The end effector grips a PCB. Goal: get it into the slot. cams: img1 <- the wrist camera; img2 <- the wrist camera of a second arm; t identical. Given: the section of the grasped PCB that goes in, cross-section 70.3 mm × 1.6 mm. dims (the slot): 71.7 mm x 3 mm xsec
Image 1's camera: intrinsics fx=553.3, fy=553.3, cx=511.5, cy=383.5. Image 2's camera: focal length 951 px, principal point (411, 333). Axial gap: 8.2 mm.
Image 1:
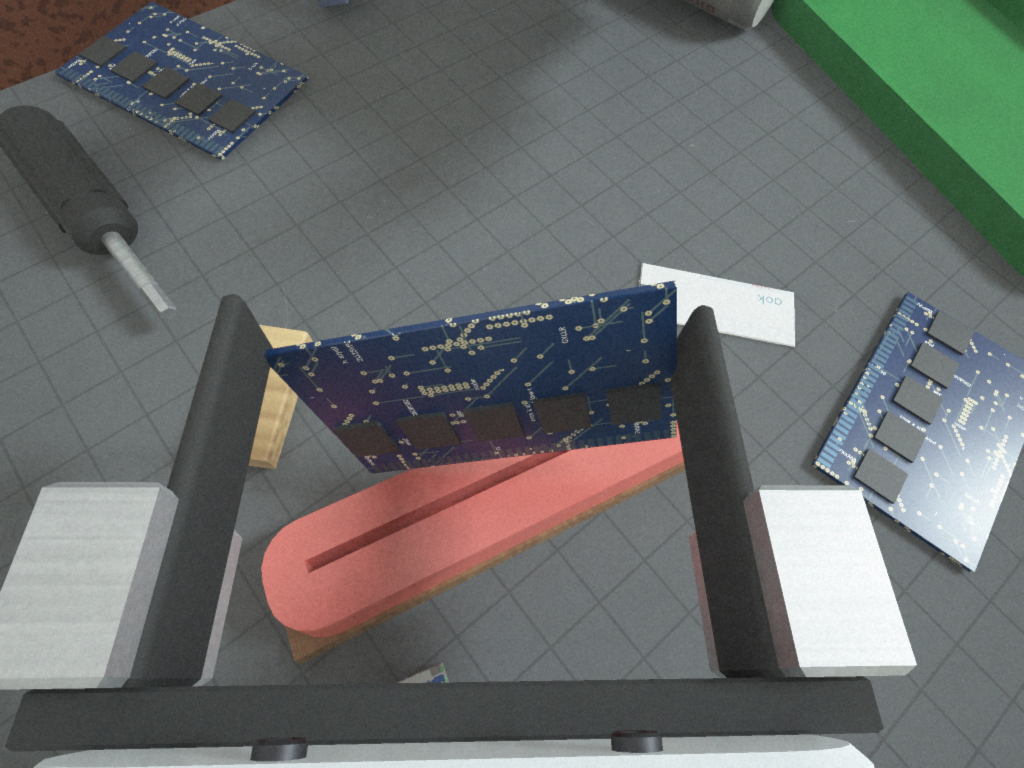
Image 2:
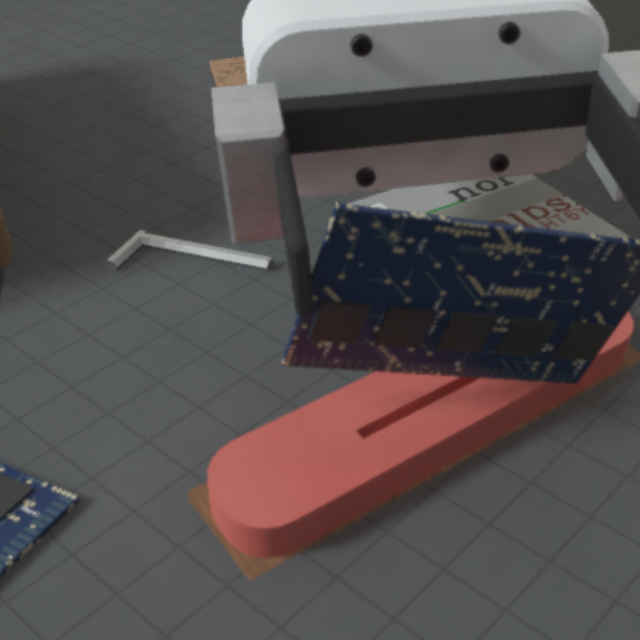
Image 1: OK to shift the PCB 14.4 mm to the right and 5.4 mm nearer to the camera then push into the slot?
No. That move goes the wrong way. Swing the PCB's rear end 12 degrees to the right and 7 degrees nearer to the camera, pivoting on its leading end. Turn it 25 degrees anticlockwise, as seen from its rear end. Shift the PCB 14.4 mm to the left and 5.4 mm nearer to the camera. Then guide it straight in.
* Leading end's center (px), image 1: (516, 453)
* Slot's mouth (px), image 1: (457, 496)
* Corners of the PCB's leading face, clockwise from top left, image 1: (378, 467), (668, 432), (669, 438), (377, 473)
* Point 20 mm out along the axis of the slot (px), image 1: (449, 463)
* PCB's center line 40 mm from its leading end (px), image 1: (463, 340)
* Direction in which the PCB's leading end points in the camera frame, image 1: [0.23, 0.58, 0.78]
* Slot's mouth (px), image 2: (484, 370)
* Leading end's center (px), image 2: (437, 373)
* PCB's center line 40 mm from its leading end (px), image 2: (505, 246)
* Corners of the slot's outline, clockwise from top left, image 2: (355, 430), (588, 311), (596, 318), (363, 438)
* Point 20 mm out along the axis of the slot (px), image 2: (495, 308)
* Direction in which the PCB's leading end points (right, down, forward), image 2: [-0.31, 0.64, 0.70]
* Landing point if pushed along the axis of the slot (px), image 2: (434, 397)
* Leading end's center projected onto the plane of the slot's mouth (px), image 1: (516, 467)
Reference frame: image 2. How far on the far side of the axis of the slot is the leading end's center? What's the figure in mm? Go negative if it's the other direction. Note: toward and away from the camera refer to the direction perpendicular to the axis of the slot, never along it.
-11.2
